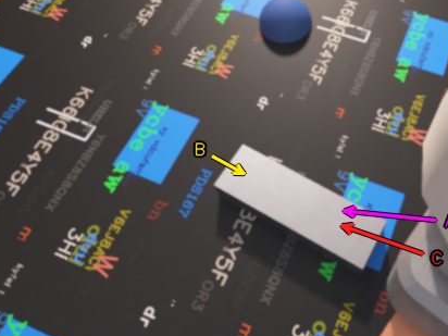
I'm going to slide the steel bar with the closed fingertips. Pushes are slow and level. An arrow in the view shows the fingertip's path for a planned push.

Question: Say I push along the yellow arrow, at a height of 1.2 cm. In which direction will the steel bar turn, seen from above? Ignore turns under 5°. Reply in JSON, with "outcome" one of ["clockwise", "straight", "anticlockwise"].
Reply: {"outcome": "straight"}
